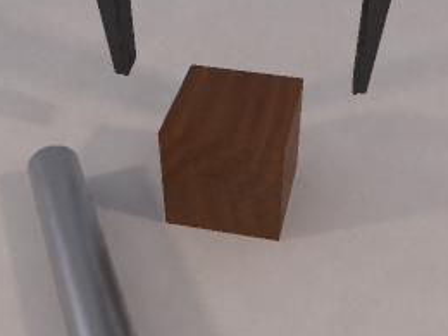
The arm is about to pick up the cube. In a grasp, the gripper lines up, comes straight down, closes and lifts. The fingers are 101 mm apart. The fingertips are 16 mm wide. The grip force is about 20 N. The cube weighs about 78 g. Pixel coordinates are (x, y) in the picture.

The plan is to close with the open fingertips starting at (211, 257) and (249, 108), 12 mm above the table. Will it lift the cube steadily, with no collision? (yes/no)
yes
